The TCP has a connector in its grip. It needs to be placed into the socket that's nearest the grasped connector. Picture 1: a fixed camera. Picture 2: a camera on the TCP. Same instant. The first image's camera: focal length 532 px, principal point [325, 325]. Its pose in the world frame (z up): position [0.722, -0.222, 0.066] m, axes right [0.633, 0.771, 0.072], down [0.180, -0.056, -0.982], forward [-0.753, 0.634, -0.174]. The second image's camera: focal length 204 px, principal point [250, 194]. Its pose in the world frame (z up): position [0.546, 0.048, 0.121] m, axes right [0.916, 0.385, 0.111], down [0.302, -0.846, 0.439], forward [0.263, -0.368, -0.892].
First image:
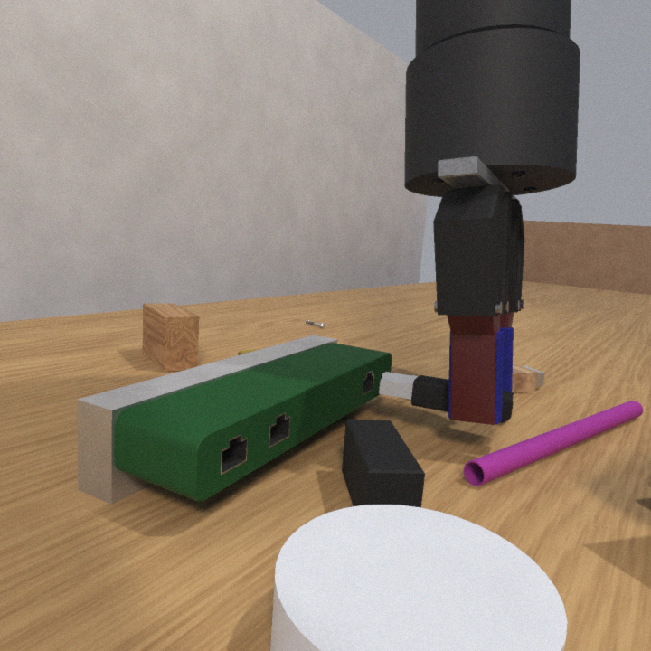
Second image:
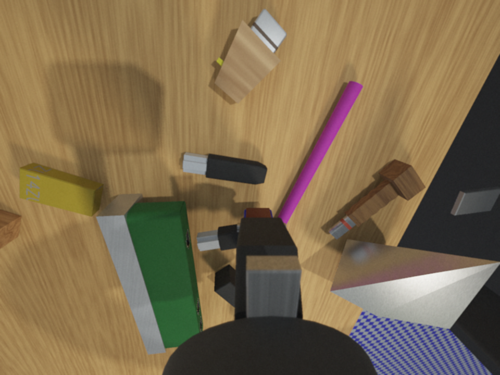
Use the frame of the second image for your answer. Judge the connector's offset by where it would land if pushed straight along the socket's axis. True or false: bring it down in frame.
False

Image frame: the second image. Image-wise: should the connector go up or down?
Up

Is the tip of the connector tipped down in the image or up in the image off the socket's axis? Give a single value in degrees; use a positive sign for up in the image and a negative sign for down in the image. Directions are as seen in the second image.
-5

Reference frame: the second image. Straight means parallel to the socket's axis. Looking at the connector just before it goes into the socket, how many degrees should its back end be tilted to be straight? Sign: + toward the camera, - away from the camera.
-5°

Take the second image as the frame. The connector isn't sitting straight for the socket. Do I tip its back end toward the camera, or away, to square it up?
Away
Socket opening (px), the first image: [368, 384]
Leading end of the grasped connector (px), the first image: [382, 384]
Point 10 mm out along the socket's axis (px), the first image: [388, 388]
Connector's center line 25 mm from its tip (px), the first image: [437, 393]
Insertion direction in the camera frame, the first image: [-0.88, -0.15, 0.46]
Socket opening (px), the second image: [188, 239]
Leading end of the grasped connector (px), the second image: [198, 241]
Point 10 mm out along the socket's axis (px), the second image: [202, 238]
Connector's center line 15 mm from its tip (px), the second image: [219, 238]
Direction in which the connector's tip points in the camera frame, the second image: [-0.99, 0.15, -0.05]
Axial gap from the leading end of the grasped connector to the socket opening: 8 mm
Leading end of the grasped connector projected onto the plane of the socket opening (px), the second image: [187, 242]
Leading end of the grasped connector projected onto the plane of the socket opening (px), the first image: [367, 381]

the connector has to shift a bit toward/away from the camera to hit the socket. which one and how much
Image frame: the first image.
away, 2 mm

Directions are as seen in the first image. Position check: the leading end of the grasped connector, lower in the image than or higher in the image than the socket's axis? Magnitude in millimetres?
1 mm higher

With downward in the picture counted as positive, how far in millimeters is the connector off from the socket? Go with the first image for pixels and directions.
-1 mm
